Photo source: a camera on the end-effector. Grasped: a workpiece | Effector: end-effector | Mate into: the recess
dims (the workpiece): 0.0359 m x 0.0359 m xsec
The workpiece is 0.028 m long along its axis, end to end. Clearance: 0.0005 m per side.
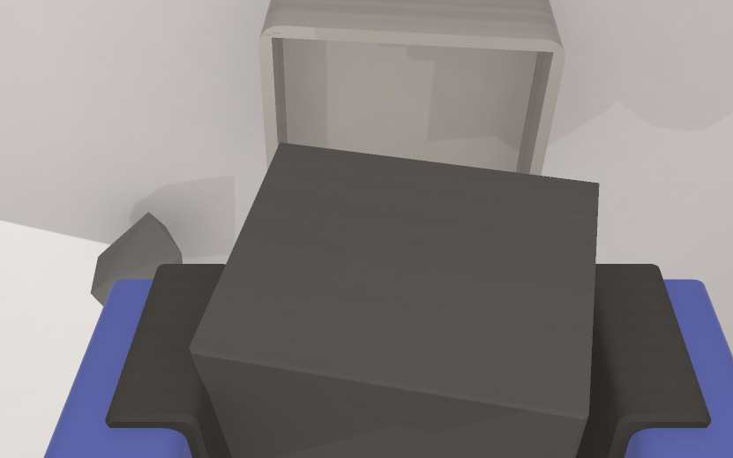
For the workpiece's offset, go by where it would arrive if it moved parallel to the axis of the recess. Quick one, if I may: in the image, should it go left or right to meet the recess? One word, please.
left

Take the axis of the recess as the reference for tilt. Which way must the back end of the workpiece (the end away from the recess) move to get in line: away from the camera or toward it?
Toward it

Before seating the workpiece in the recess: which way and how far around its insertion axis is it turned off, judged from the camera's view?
counterclockwise 3°

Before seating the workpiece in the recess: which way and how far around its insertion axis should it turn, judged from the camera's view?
clockwise 3°

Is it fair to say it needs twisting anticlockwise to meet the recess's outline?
No

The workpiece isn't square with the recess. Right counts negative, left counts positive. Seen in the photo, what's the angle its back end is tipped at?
11°

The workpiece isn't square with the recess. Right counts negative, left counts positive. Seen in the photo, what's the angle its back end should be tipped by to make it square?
-11°

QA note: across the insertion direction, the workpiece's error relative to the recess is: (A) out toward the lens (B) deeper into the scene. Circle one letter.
B
